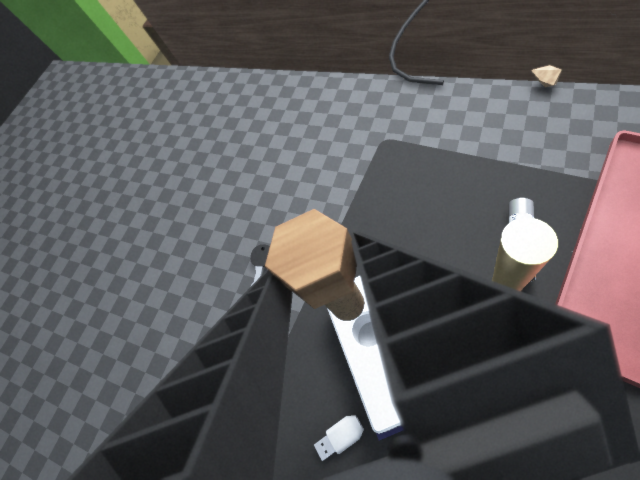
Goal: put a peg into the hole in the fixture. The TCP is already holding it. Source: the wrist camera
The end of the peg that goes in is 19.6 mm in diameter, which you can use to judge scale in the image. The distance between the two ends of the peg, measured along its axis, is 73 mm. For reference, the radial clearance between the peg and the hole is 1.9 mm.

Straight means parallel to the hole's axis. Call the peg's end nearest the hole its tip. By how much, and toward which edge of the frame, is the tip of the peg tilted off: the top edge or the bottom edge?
3° toward the bottom edge

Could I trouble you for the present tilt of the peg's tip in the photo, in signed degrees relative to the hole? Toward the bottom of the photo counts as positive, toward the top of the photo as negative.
+3°
